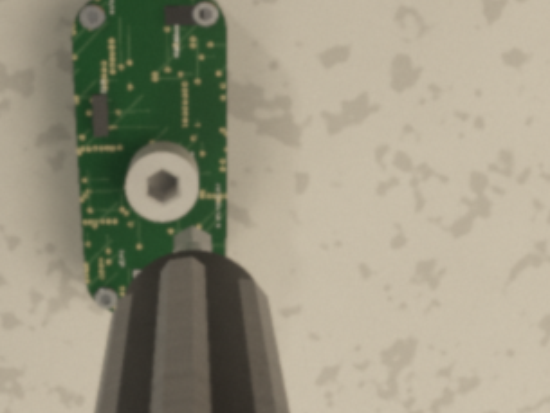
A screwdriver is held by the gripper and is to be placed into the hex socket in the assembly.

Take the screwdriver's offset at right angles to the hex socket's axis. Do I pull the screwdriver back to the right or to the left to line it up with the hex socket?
left
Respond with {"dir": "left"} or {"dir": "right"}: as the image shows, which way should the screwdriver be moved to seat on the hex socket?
{"dir": "left"}
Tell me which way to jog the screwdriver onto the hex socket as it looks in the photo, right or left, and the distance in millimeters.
Left, 7.3 millimeters
